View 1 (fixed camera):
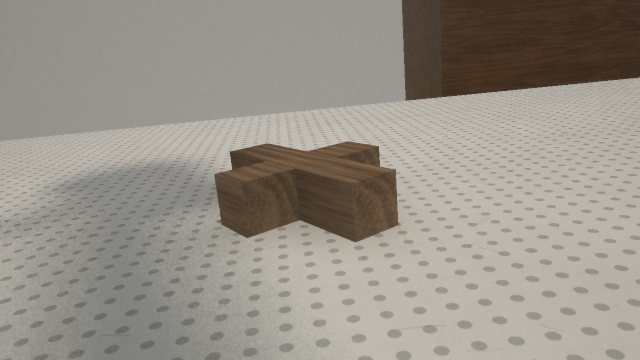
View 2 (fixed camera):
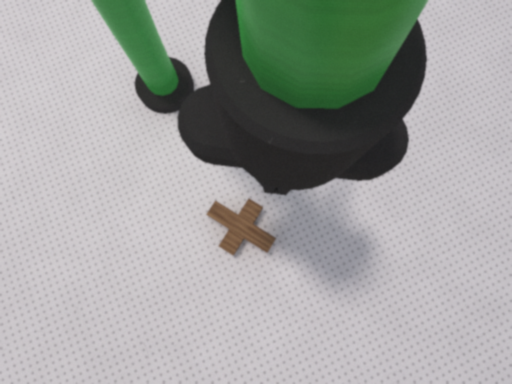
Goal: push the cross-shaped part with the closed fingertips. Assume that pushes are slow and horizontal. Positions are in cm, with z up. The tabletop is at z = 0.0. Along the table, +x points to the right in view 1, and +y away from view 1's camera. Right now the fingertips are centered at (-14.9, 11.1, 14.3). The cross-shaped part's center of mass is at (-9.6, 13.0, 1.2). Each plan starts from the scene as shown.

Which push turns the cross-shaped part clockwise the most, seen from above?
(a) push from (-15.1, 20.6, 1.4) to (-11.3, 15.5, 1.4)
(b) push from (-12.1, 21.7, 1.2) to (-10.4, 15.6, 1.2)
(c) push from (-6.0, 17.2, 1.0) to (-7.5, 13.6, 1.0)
(c)

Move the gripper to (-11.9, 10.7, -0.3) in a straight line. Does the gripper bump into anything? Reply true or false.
true

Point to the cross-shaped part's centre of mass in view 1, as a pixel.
(303, 183)

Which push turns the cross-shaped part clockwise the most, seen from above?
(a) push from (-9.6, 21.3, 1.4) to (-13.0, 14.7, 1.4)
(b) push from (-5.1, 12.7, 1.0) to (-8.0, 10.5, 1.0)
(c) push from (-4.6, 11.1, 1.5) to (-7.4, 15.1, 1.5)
(b)
